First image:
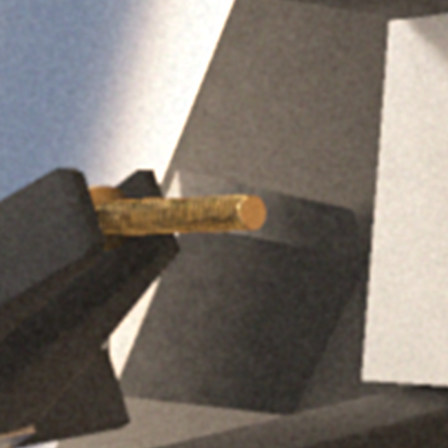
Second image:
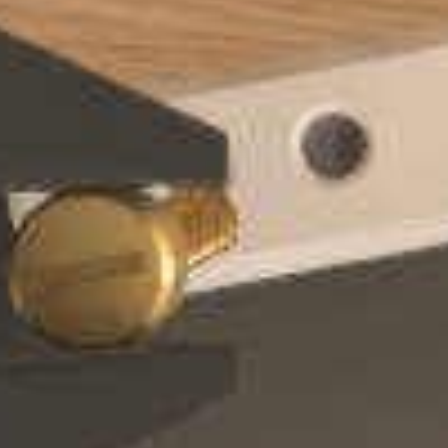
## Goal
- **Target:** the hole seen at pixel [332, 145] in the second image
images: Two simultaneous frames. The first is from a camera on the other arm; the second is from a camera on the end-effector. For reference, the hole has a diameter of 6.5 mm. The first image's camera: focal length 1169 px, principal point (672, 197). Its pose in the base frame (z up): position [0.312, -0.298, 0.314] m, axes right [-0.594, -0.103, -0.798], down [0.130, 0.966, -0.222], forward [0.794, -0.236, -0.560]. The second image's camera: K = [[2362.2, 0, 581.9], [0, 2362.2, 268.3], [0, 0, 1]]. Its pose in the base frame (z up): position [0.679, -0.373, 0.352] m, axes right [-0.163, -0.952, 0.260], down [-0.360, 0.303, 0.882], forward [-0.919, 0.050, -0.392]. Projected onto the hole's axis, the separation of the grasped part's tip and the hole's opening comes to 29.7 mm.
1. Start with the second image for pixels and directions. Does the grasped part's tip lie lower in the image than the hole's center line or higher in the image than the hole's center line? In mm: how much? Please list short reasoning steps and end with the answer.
Leading end at (206, 221), hole at (332, 145)
Gap along the axis ≈ 29.7 mm
Pushed straight in, it lands at (269, 224)
Its miss has a component of 78.9 px down in the image
Scale that way ≈ 10.32 px/mm
Offset = 78.9 / 10.32 = 7.6 mm
Final answer: Lower, 7.6 mm
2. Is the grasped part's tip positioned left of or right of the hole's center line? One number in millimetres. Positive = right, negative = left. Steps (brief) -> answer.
Leading end at (206, 221), hole at (332, 145)
Gap along the axis ≈ 29.7 mm
Pushed straight in, it lands at (269, 224)
Its miss has a component of 62.2 px left
Scale that way ≈ 10.25 px/mm
Offset = 62.2 / 10.25 = 6.1 mm
Final answer: -6.1
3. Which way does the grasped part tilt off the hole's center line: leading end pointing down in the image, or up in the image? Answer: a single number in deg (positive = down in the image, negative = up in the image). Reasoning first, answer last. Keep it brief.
Leading end at (206, 221)
30 mm back along its center line: (122, 256)
If it were straight, that would be at (119, 218)
The difference has a component of 38.2 px down in the image
At about 13.93 px/mm, that's 38.2 / 13.93 = 2.7 mm
Its back end leans asin(2.7 / 30) = 5° that way, so its leading end points up in the image
Final answer: -5
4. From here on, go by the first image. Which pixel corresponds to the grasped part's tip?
(253, 212)
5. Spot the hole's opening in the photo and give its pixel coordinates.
(420, 164)
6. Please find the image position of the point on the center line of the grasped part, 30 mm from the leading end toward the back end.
(123, 217)
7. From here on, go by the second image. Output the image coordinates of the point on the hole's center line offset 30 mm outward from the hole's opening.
(276, 131)
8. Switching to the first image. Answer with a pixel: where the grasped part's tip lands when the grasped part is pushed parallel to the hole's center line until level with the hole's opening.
(387, 207)
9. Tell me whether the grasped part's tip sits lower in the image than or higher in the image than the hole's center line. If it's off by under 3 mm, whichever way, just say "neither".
Lower
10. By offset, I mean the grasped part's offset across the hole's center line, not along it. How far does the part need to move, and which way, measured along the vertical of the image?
6.1 mm toward the top
